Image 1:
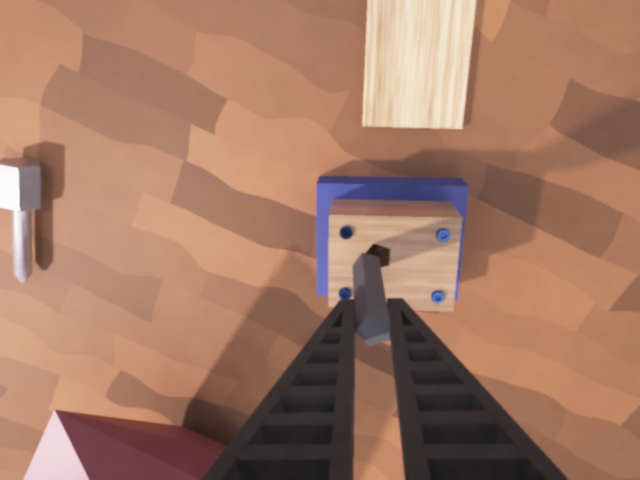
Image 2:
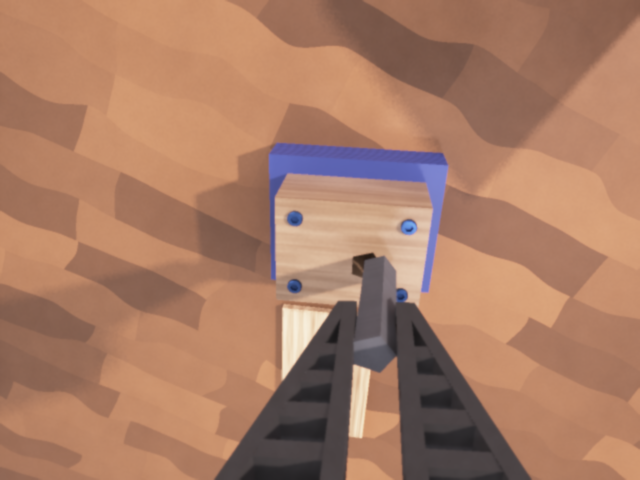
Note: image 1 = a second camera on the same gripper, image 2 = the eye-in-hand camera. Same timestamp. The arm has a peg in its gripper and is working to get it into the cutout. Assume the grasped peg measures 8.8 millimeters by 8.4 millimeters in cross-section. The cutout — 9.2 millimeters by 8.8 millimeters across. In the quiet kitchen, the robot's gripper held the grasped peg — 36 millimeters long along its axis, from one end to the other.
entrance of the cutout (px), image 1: (377, 256)
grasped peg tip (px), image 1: (367, 265)
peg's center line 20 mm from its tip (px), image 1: (370, 296)
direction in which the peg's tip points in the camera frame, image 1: [0.04, -0.37, 0.93]
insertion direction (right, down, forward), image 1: [0.07, -0.32, 0.94]
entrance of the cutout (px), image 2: (366, 266)
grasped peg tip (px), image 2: (378, 270)
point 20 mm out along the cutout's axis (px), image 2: (364, 308)
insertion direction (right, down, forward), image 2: [0.10, -0.44, 0.89]
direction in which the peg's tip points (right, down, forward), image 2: [0.14, -0.38, 0.91]
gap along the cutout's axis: 4 mm
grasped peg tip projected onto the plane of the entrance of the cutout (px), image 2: (378, 263)
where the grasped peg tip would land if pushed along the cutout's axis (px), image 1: (367, 260)
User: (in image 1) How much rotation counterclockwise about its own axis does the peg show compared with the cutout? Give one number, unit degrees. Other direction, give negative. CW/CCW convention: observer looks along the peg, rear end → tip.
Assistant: 4
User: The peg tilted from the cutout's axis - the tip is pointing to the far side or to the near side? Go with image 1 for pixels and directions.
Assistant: near side
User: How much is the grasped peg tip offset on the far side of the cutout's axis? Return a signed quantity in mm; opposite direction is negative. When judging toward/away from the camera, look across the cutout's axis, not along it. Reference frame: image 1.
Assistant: 1
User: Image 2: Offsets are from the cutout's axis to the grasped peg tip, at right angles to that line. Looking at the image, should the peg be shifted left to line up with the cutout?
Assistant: Yes
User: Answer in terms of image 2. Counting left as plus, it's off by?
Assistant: -3 mm
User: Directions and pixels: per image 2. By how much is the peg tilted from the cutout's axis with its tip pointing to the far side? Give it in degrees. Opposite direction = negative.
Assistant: 3
